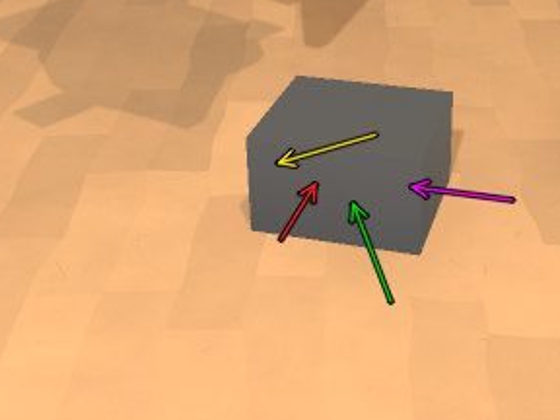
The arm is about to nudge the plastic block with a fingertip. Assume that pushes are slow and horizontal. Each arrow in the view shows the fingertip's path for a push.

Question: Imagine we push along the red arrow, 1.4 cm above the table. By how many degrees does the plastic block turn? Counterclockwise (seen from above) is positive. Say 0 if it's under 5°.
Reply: -24
